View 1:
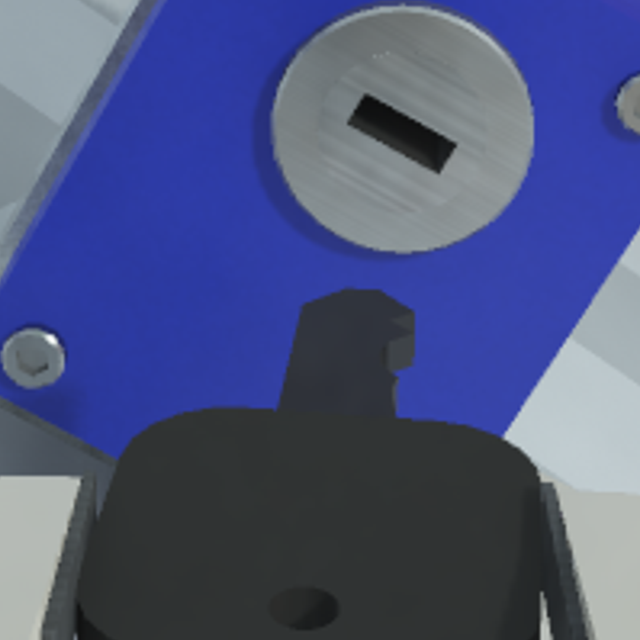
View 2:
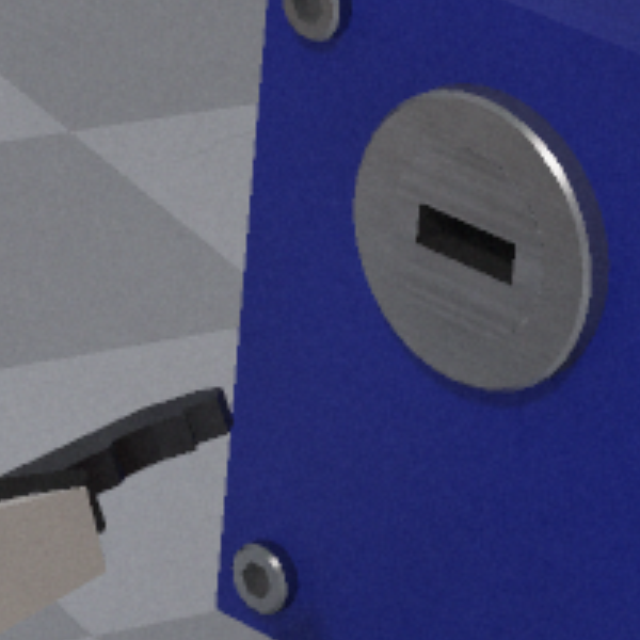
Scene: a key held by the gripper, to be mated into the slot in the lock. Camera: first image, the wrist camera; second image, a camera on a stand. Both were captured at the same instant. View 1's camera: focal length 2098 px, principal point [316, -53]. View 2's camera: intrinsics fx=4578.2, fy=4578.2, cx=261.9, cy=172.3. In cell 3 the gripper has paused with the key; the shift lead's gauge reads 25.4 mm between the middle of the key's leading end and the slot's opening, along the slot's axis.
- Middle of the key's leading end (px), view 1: [362, 304]
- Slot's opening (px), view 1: [402, 133]
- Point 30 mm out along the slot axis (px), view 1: [396, 273]
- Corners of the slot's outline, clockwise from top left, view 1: [365, 92], [458, 143], [438, 174], [346, 123]
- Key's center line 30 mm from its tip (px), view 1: [321, 535]
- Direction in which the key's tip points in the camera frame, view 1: [0.10, -0.30, 0.95]
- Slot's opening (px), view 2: [465, 243]
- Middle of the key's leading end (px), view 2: [216, 406]
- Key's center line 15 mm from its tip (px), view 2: [56, 483]
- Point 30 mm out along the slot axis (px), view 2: [175, 356]
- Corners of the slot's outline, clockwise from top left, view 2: [420, 201], [516, 244], [511, 285], [416, 242]
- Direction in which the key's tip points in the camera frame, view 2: [0.70, -0.31, 0.65]
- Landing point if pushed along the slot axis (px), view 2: [459, 308]
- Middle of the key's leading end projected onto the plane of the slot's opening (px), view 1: [372, 182]
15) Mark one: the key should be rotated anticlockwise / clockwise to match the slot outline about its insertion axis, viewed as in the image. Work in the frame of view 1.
clockwise
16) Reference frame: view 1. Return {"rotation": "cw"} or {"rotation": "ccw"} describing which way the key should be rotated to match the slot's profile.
{"rotation": "cw"}
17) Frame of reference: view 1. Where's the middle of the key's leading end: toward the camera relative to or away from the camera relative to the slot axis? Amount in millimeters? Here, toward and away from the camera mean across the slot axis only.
Away, 4.6 mm
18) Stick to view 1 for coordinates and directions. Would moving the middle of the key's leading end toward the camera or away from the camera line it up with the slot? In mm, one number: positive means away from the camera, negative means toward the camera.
-4.6
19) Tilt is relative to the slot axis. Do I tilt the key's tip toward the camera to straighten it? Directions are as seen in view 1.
No.
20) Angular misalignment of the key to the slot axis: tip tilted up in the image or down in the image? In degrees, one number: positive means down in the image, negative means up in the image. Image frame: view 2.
-3
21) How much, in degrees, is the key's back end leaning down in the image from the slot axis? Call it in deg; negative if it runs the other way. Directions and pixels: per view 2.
3
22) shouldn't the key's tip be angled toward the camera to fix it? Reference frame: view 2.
no
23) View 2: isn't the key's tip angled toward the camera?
yes
